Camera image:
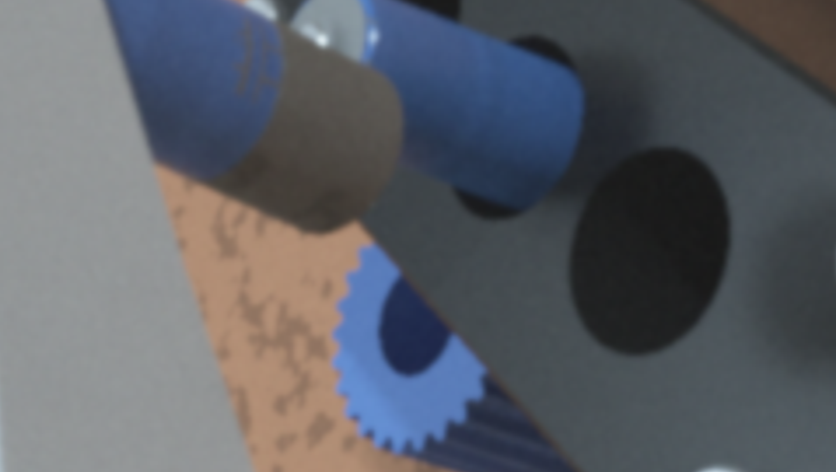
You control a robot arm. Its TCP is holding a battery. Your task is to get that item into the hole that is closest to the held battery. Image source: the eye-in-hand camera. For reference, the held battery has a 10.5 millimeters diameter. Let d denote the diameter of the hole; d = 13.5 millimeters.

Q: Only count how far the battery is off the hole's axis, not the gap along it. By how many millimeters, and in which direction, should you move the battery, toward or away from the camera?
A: 1 mm away from the camera

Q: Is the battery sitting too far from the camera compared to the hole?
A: No

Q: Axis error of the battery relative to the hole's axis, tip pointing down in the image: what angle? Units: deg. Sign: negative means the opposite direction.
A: 4

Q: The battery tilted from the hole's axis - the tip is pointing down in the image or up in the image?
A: down

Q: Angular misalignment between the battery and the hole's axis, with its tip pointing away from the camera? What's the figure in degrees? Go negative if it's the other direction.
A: 4

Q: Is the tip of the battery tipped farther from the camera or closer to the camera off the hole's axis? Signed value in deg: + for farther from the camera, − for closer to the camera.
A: 4
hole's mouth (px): (646, 249)
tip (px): (342, 152)
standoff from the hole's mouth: 24 mm
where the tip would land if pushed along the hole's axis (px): (655, 269)
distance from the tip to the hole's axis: 2 mm
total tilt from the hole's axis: 6°
